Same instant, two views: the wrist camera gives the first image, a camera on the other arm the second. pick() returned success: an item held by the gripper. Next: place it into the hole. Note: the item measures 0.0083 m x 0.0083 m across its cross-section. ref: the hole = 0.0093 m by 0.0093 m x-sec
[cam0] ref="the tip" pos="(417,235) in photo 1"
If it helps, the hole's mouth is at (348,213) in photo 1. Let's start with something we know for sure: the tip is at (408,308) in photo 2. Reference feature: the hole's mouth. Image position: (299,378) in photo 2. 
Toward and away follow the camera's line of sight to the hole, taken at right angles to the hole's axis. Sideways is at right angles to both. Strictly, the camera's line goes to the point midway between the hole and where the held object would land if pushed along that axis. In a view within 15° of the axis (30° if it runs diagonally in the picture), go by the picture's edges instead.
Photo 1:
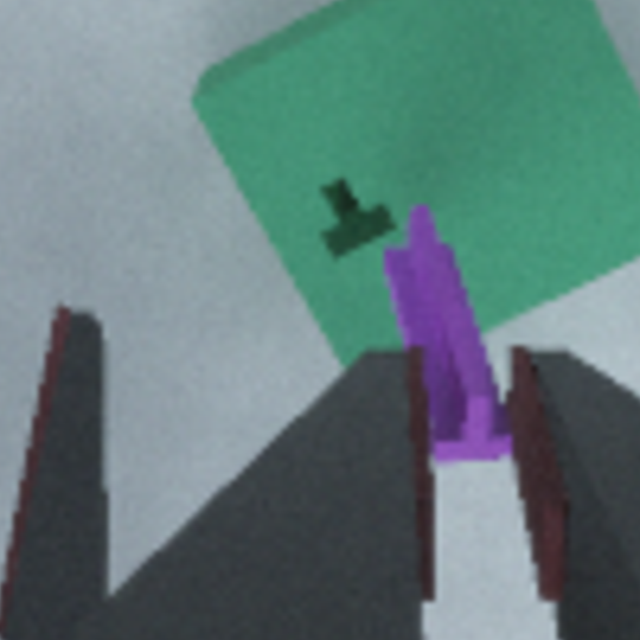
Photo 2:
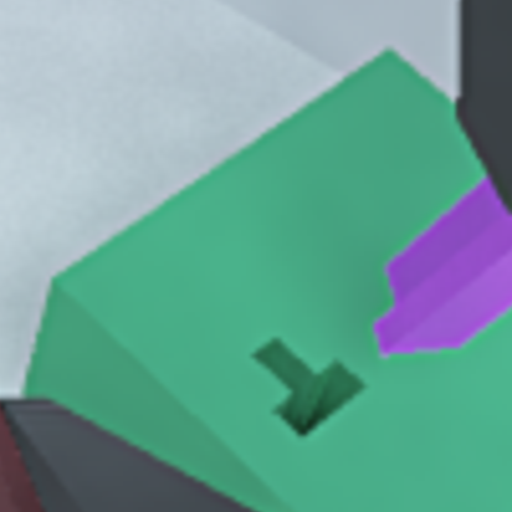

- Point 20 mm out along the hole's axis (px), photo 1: (349,263)
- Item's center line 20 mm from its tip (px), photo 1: (446,329)
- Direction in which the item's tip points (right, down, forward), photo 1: [-0.14, -0.57, 0.81]
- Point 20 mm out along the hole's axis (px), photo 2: (357,246)
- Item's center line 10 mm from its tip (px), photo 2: (462,263)
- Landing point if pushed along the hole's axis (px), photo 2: (379,366)
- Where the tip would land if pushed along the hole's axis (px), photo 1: (414,213)

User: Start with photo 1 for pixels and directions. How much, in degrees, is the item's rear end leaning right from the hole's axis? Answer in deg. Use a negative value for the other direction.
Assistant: 6

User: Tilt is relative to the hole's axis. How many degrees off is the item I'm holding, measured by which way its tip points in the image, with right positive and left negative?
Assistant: -6°

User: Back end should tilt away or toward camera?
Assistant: toward

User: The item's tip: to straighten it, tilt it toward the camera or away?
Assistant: Away, by 15°.

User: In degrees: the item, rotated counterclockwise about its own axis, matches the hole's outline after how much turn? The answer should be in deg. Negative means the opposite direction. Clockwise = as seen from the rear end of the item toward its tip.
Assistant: 28

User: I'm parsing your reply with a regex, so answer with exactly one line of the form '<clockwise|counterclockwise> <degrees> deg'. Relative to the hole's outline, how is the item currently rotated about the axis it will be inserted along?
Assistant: clockwise 28 deg

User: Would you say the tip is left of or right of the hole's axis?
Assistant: Right

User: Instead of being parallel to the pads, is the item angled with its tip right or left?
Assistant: Left

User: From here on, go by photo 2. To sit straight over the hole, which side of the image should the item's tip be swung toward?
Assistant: Right

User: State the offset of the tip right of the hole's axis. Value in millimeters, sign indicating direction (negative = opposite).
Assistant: 6

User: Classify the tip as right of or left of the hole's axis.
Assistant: Right
